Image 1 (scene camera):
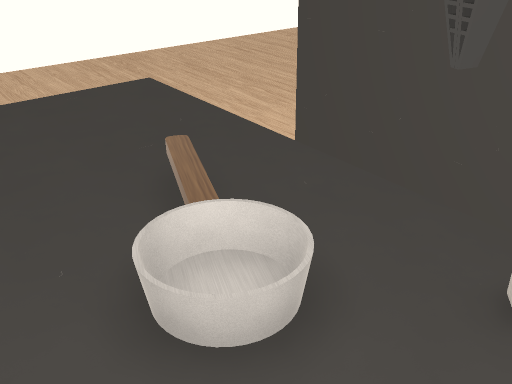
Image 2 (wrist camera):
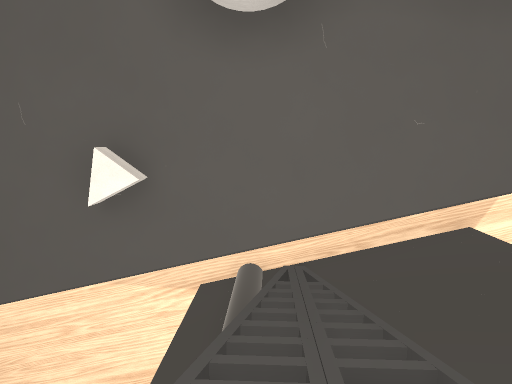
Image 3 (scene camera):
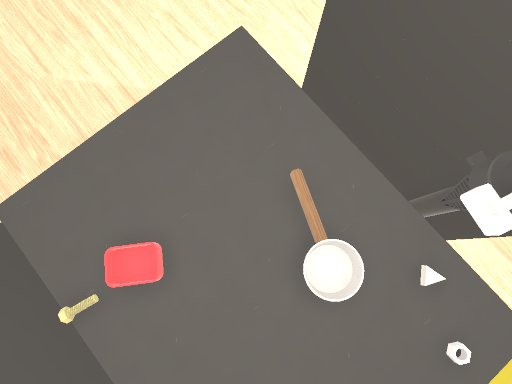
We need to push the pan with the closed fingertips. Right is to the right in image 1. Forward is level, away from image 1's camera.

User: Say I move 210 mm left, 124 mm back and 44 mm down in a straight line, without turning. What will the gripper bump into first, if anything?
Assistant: Nothing
